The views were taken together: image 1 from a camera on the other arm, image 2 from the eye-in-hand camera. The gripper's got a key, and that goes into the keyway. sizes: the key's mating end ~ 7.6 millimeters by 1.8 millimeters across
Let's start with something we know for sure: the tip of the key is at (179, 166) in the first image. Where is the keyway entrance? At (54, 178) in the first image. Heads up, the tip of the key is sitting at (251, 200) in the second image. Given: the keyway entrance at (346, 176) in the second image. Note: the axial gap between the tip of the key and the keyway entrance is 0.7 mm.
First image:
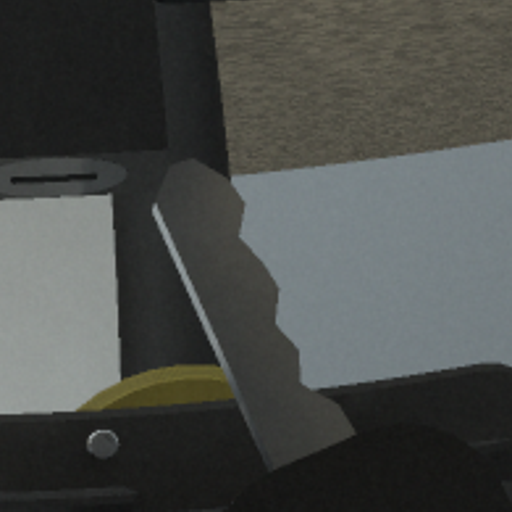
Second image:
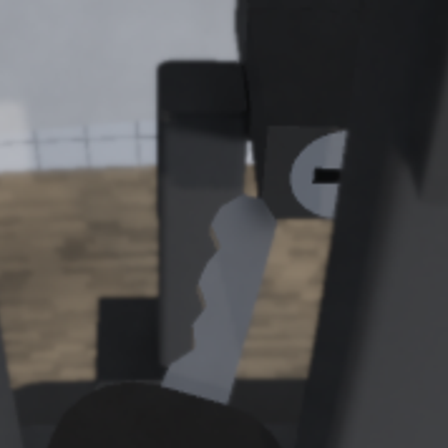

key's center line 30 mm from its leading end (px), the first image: (322, 469)
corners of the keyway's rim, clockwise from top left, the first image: (10, 177), (98, 172), (97, 179), (11, 183)
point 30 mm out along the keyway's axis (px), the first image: (71, 504)
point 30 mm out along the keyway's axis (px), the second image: (387, 359)
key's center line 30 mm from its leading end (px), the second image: (188, 411)
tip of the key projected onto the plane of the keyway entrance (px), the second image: (251, 197)
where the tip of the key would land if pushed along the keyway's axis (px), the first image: (179, 159)
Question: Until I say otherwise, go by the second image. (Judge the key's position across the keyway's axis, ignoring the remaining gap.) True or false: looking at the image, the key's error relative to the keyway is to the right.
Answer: False
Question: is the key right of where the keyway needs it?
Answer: no
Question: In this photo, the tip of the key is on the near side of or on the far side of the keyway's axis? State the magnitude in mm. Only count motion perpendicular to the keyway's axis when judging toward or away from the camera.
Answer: far side, 0.9 mm
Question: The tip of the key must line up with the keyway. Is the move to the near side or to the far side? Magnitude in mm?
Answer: near side, 0.9 mm
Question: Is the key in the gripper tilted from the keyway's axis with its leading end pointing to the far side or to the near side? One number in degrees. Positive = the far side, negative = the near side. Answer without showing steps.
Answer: -8.0
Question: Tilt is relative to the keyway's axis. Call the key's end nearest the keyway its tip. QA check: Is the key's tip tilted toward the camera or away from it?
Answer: The tip is tilted 8.0° toward the camera.
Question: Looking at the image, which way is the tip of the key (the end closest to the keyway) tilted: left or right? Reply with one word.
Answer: right
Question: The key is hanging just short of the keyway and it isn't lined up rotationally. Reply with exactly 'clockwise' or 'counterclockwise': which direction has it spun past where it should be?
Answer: clockwise
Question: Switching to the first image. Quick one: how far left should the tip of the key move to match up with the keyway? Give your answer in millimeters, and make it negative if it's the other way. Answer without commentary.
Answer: 11.5
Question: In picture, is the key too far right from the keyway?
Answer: Yes
